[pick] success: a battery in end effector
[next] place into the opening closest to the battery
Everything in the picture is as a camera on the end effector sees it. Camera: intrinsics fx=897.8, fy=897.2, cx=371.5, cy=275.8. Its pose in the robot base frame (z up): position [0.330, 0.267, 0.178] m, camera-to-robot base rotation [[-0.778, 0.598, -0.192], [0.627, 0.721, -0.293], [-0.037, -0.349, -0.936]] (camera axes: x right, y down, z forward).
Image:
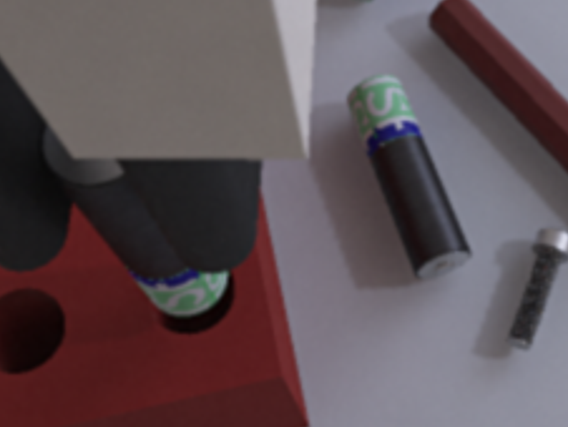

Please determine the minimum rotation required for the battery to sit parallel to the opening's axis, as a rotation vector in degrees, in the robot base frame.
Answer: [0, 0, 0]
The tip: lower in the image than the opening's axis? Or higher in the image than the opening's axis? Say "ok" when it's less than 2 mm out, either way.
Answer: ok
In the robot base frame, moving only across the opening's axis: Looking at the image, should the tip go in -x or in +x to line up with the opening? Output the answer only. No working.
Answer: +x
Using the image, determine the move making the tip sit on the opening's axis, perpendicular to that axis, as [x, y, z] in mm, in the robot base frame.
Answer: [0.8, -0.7, 0.0]
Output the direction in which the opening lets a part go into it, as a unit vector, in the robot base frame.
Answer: [0.00, 0.00, -1.00]
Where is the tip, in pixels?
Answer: [186, 277]
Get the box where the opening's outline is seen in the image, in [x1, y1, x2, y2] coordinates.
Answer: [146, 250, 235, 334]
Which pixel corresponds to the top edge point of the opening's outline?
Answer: [194, 250]
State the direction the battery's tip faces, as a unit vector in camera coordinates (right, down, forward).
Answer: [0.03, 0.35, 0.94]
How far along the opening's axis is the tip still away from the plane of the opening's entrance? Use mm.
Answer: 7.9 mm
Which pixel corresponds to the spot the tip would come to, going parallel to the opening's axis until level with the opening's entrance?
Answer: [196, 292]
